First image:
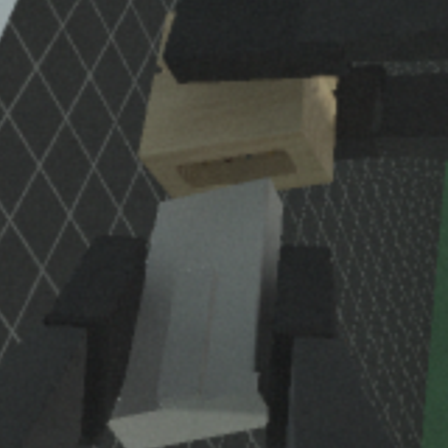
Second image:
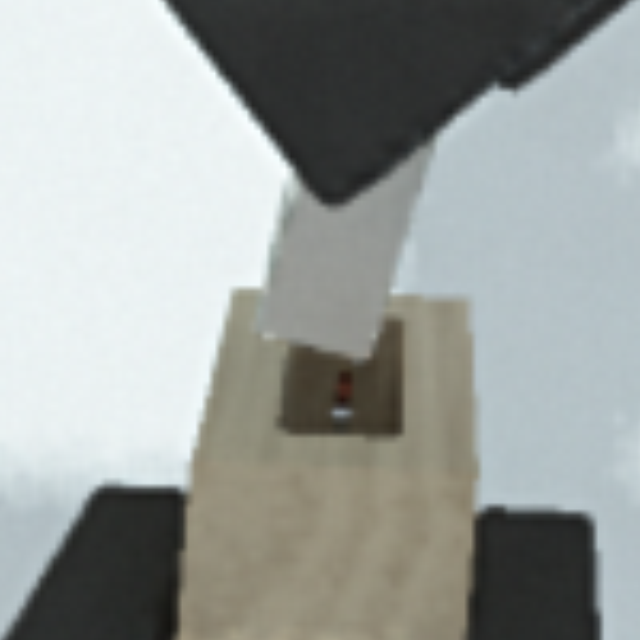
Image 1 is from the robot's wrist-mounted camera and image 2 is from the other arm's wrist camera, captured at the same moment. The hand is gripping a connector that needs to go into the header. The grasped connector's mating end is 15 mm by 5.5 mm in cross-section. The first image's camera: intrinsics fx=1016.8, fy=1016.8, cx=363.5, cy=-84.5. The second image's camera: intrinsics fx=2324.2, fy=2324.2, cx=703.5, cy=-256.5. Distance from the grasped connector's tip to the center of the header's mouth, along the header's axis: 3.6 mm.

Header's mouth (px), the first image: (236, 169)
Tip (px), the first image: (221, 202)
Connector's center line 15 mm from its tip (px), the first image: (207, 302)
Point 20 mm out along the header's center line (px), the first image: (218, 322)
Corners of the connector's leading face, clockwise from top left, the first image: (158, 201), (269, 175), (284, 204), (174, 229)
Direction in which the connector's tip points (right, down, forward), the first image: [-0.02, -0.52, 0.85]
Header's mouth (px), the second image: (344, 371)
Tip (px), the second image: (320, 281)
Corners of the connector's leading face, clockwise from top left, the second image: (277, 206), (381, 232), (368, 366), (250, 337)
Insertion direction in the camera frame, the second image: [-0.09, 0.99, 0.10]
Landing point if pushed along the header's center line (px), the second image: (314, 351)
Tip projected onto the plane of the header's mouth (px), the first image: (224, 178)
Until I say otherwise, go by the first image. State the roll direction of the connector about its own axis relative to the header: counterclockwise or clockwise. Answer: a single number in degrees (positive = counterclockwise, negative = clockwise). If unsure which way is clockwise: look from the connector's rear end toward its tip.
-0.1
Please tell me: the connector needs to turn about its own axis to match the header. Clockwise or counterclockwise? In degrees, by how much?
Counterclockwise, 0.1 deg
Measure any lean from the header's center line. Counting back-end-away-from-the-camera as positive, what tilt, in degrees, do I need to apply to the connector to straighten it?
13.0 degrees
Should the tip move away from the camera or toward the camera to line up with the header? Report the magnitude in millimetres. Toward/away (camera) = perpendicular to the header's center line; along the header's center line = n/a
Toward, 2.4 mm
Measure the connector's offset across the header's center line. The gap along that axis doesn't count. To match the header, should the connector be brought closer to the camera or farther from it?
Closer
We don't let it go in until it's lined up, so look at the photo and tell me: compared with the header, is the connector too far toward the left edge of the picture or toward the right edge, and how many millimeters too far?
Toward the left edge, 1.4 mm
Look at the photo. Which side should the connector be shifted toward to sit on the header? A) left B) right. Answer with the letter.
B
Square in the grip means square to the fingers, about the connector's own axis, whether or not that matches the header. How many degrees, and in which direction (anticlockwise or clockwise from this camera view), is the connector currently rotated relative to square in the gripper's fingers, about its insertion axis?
22.1°, anticlockwise
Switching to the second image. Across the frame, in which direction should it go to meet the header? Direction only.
right
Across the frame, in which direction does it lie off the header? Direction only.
left
